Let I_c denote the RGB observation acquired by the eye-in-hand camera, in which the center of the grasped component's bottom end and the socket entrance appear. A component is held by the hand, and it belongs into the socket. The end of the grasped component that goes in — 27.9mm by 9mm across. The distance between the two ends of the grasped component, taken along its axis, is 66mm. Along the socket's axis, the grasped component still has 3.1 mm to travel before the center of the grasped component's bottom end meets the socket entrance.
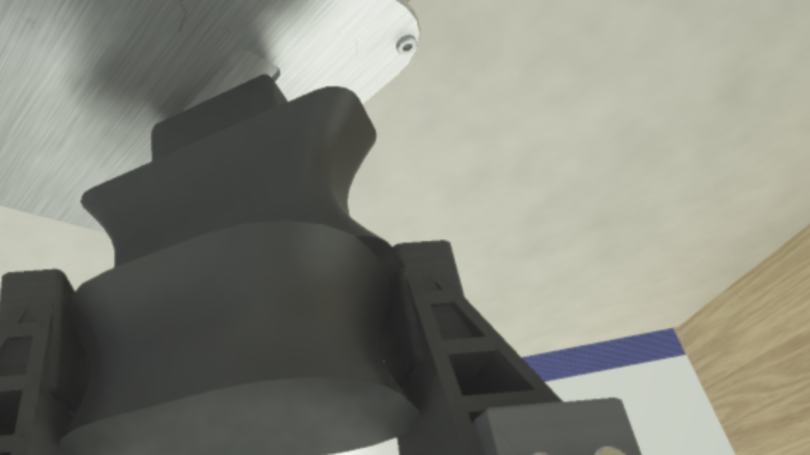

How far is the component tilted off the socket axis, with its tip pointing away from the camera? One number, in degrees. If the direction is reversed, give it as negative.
1
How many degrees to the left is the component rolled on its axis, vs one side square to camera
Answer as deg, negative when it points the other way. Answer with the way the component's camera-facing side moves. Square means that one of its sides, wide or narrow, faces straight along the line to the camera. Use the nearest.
27
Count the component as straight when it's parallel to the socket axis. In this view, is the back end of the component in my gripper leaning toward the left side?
Yes
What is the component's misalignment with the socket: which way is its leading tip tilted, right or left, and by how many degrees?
Right, 4 degrees
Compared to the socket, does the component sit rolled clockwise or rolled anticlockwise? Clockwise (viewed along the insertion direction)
Clockwise
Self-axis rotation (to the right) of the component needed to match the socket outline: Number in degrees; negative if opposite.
-23
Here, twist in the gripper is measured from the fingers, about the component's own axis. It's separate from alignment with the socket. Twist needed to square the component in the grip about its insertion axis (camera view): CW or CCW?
CW
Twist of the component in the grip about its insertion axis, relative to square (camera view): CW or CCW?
CCW
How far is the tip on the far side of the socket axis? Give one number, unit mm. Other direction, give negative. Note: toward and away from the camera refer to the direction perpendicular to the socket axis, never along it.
-2.0
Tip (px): (218, 113)
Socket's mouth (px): (217, 108)
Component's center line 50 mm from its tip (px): (236, 341)
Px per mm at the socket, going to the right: 4.8
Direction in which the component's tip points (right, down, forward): [-0.09, -0.89, 0.45]
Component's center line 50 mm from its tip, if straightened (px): (257, 341)
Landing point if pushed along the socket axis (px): (216, 101)
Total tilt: 4°
